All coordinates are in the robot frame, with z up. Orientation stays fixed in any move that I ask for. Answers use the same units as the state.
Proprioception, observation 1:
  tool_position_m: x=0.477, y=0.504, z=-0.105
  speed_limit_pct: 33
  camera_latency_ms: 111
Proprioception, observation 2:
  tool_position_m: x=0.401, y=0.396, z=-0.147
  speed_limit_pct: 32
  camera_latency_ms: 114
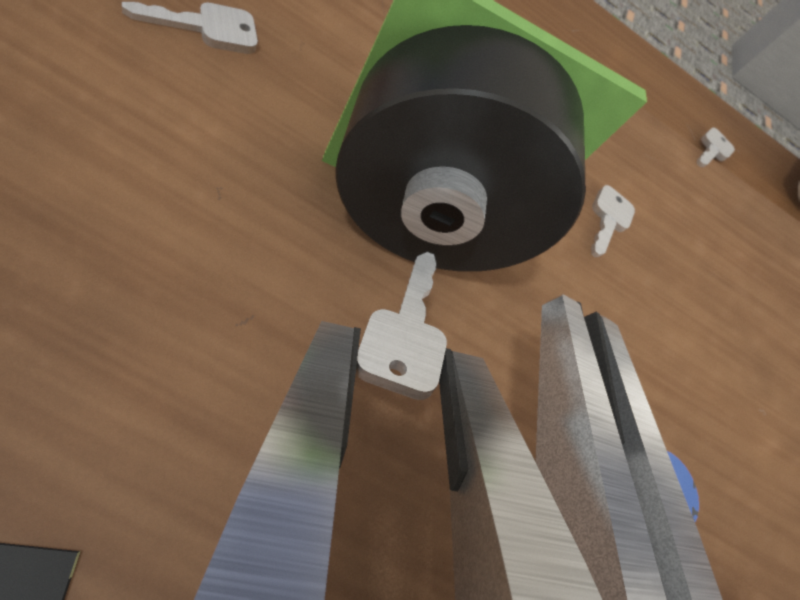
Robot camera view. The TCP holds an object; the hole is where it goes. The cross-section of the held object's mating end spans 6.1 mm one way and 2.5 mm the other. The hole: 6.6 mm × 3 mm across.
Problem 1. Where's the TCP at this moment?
x=0.401, y=0.396, z=-0.147

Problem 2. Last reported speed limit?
32%

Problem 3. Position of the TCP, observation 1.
x=0.477, y=0.504, z=-0.105

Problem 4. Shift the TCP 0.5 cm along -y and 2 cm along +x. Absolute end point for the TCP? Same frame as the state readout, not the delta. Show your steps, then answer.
Now at x=0.401, y=0.396, z=-0.147
Move by x=0.020, y=-0.005, z=0.000
x: 0.401 + 0.020 = 0.421
y: 0.396 - 0.005 = 0.391
z: -0.147 + 0.000 = -0.147
So: x=0.421, y=0.391, z=-0.147
